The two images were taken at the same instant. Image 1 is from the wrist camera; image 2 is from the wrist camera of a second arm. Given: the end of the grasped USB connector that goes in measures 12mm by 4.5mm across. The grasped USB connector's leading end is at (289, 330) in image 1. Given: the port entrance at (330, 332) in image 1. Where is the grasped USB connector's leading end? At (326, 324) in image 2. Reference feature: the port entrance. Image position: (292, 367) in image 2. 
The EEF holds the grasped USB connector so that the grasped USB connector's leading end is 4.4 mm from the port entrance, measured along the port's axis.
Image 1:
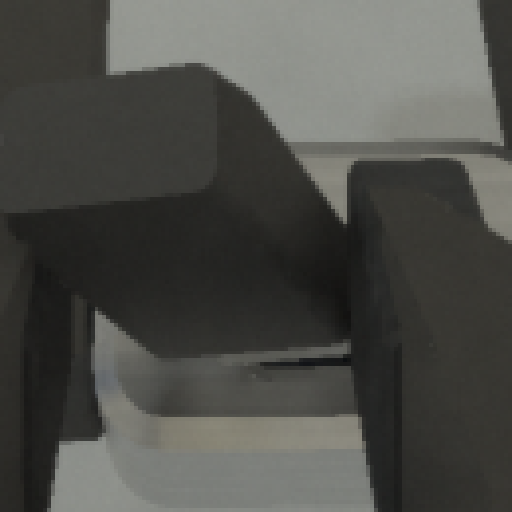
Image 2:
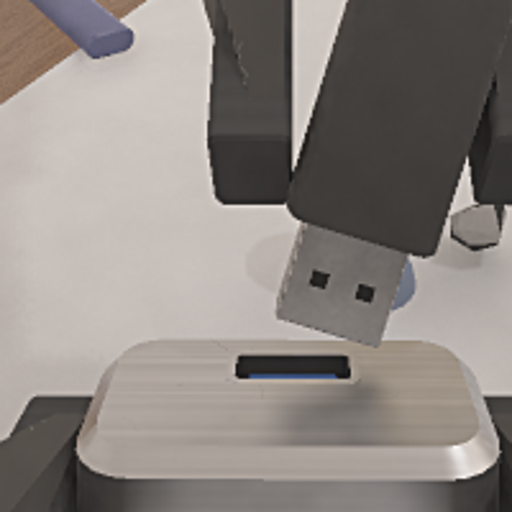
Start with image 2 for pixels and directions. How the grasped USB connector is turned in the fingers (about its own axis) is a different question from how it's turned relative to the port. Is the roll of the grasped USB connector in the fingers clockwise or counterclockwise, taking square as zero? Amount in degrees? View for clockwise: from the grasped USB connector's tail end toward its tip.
0.0 degrees
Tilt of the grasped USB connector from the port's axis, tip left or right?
Left
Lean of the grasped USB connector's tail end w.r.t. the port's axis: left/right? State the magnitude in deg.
Right, 17.0 degrees
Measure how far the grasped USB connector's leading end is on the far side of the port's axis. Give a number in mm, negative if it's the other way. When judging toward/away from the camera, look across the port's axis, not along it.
1
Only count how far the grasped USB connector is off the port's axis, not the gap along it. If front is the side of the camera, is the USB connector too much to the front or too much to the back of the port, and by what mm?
Too much to the back, 1 mm.
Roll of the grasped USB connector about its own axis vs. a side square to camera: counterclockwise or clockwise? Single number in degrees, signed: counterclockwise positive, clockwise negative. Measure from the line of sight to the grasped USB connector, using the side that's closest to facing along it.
10.0
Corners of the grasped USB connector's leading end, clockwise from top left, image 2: (275, 300), (375, 330), (378, 350), (274, 318)
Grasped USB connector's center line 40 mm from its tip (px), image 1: (134, 168)
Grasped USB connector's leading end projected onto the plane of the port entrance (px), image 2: (326, 363)
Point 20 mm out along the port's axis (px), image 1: (345, 260)
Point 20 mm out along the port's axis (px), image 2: (292, 192)
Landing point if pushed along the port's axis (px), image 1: (287, 344)
